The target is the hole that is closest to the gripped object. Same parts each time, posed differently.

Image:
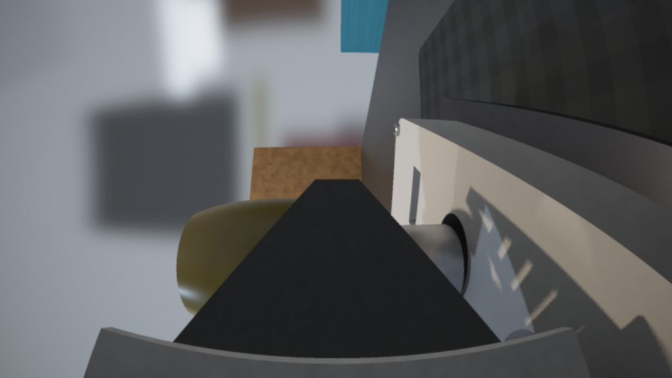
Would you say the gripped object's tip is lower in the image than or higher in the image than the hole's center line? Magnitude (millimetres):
2.5 mm lower
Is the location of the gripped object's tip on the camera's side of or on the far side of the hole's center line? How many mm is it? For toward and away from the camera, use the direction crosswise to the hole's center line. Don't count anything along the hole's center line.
1.7 mm to the camera's side

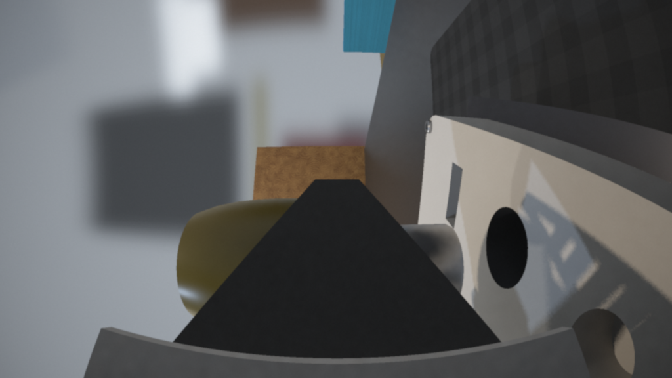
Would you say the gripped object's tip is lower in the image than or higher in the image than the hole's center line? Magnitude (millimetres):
3.2 mm lower

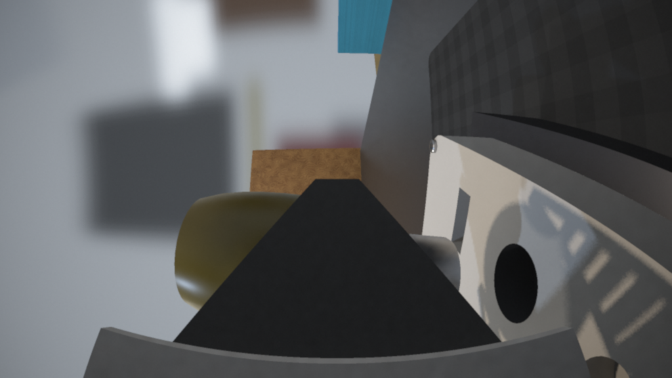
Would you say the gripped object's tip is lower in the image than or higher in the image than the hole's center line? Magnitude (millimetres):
3.2 mm higher
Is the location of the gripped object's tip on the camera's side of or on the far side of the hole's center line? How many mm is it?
1.8 mm to the far side

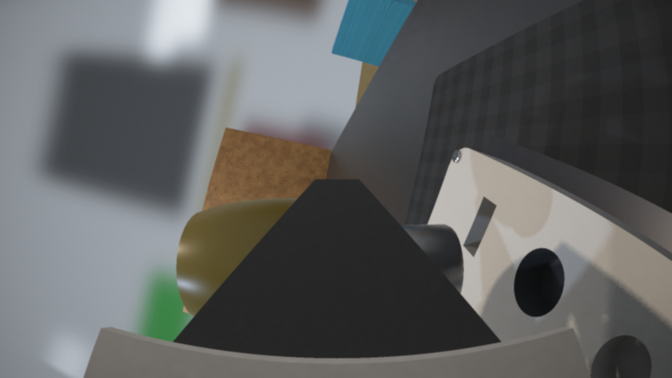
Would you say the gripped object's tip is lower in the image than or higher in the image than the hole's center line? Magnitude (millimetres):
1.8 mm higher

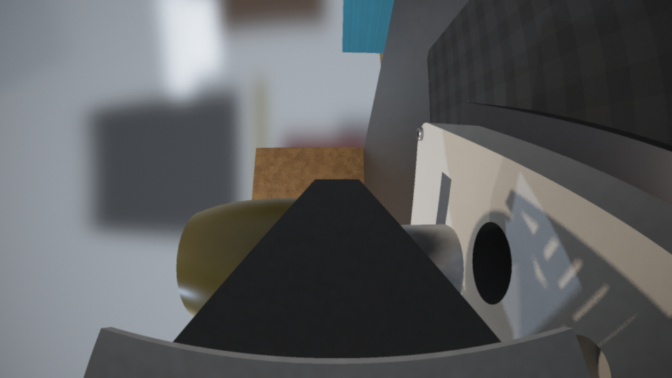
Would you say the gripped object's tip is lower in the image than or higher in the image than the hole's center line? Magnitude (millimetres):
0.0 mm
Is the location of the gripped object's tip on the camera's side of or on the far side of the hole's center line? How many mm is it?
0.0 mm

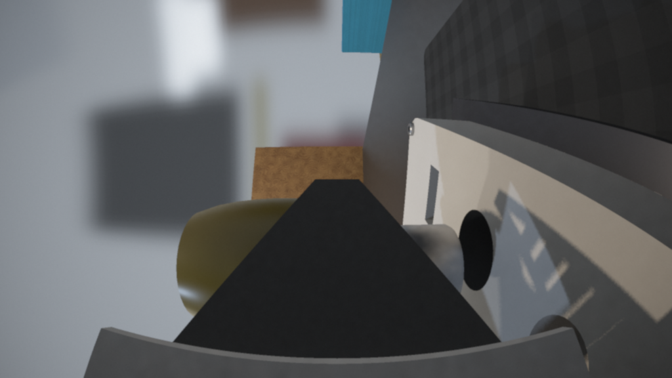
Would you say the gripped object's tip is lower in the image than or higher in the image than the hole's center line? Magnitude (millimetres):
3.4 mm lower
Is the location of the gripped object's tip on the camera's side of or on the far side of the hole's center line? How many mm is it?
2.7 mm to the camera's side

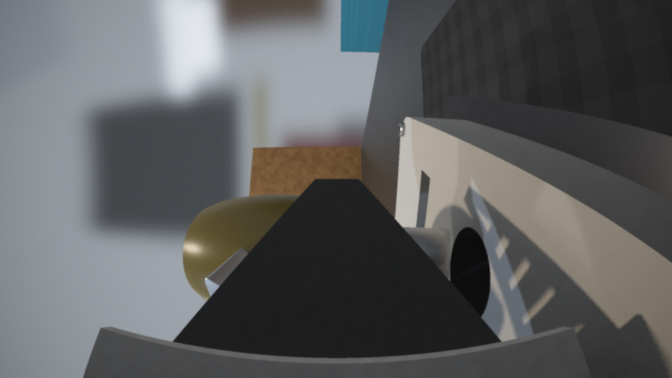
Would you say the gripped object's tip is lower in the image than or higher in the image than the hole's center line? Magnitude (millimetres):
0.0 mm
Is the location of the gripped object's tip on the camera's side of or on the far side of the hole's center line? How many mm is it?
0.1 mm to the far side
